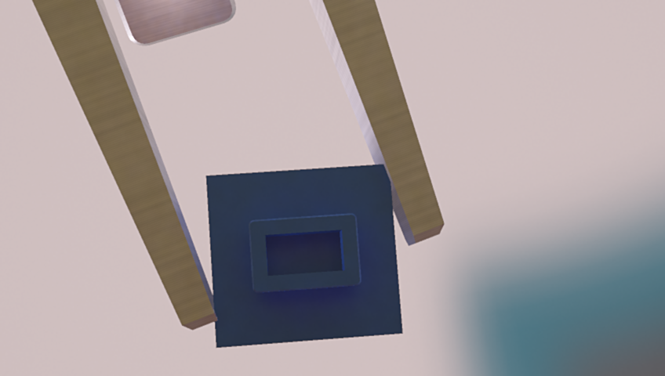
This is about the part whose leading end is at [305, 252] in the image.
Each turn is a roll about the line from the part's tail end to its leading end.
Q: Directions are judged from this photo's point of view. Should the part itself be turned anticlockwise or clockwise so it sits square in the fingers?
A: anticlockwise
